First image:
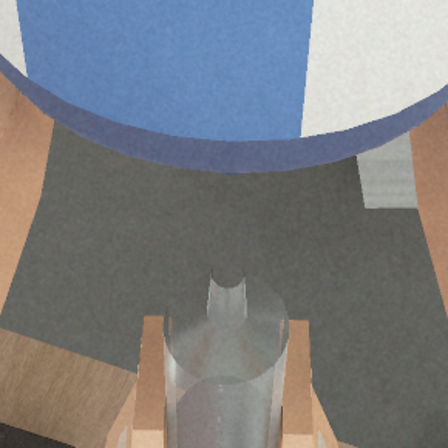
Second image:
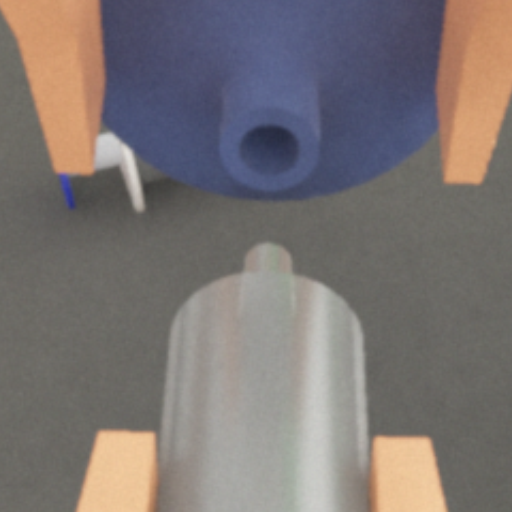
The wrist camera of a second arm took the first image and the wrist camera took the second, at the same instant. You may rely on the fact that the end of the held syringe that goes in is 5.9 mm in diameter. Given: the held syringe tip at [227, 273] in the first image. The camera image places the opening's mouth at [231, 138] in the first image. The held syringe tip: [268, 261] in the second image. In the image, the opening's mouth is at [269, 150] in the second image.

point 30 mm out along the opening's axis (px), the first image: [227, 276]
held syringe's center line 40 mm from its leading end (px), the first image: [223, 416]
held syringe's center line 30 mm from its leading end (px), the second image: [263, 478]
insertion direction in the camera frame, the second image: [0.00, -0.72, 0.70]
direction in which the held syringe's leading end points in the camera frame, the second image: [0.00, -0.72, 0.70]
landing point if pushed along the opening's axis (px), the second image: [271, 126]
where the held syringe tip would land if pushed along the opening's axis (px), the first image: [231, 158]

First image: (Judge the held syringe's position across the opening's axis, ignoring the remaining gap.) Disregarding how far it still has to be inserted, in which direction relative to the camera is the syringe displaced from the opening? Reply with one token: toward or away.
toward

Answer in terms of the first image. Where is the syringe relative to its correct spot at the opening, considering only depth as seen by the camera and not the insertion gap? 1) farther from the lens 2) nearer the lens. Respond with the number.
2
